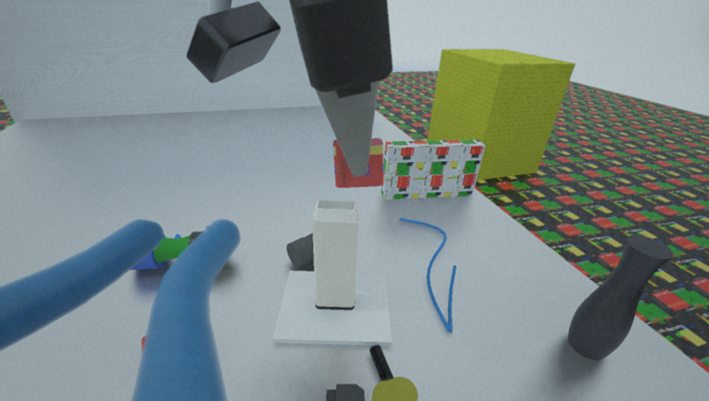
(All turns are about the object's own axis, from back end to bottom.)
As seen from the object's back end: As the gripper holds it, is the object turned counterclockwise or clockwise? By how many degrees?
Clockwise, 8°

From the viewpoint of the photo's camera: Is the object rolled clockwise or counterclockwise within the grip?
Clockwise
